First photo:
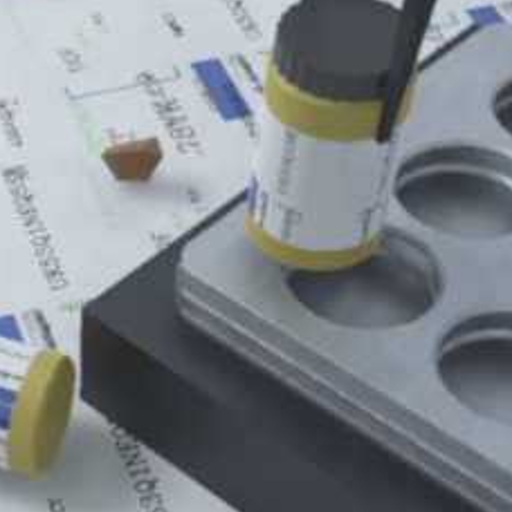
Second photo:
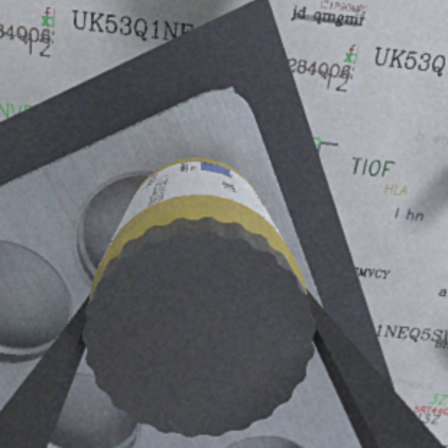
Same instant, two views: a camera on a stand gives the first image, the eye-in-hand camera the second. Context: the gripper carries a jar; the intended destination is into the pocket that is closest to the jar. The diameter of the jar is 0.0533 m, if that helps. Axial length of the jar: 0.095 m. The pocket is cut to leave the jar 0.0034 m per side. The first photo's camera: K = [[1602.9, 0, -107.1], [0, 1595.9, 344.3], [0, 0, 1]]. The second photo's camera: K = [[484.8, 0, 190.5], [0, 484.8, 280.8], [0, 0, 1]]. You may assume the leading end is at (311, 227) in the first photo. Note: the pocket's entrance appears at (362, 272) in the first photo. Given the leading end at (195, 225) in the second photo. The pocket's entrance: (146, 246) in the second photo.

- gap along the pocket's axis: 11 mm

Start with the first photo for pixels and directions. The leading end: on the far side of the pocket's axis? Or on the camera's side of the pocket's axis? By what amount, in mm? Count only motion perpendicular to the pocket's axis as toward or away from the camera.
far side, 10 mm

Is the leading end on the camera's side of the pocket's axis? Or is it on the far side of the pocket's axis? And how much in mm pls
far side, 10 mm
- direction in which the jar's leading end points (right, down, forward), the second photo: [0.00, -0.38, 0.92]

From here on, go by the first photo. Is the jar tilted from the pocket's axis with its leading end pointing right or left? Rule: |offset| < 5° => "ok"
ok
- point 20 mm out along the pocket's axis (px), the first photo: (369, 235)
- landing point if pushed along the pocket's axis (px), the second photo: (195, 218)
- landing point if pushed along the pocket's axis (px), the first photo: (308, 248)

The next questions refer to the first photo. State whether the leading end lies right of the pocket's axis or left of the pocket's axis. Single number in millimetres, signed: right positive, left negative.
-22

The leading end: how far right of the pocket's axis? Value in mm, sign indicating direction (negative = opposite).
-22
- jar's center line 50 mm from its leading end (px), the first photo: (330, 130)
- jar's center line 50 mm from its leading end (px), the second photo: (196, 270)
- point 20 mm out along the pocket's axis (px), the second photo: (142, 262)
